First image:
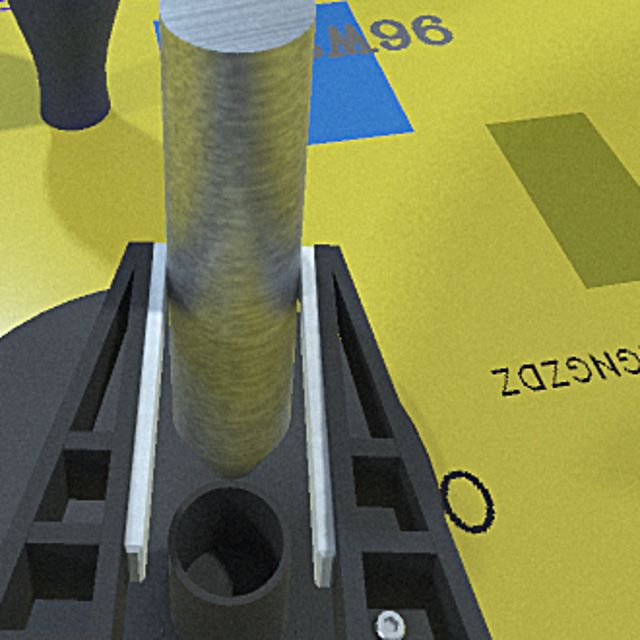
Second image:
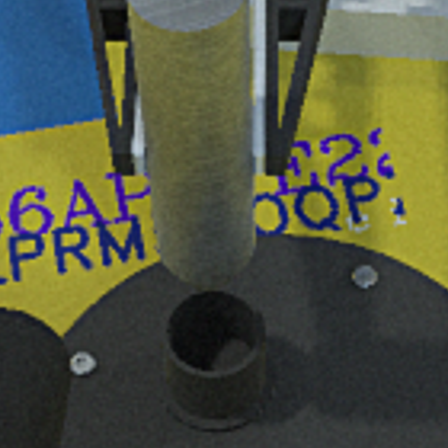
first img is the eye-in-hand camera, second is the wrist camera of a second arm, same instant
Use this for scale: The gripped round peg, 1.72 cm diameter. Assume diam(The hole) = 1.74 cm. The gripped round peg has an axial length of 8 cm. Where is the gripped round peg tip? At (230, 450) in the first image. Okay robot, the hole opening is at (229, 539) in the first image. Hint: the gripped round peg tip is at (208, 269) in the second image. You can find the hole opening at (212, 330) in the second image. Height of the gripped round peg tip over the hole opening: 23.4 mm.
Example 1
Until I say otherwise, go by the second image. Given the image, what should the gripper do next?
It's lined up and straight, so slide it straight in.
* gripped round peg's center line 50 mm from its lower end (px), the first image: (234, 205)
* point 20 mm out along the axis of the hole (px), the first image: (230, 464)
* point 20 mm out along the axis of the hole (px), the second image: (209, 278)
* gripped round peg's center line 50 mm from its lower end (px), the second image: (196, 107)
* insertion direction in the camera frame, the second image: [0.04, 0.56, 0.83]
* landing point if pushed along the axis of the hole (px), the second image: (212, 330)
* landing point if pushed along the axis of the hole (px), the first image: (229, 539)
